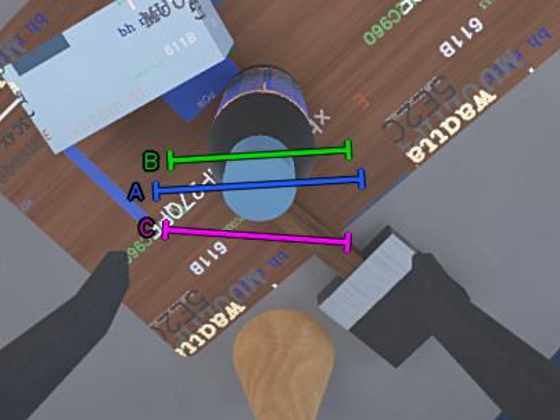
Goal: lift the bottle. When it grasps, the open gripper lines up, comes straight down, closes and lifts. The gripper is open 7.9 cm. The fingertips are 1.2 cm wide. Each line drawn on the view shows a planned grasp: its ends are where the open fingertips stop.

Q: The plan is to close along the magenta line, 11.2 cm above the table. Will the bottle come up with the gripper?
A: No.
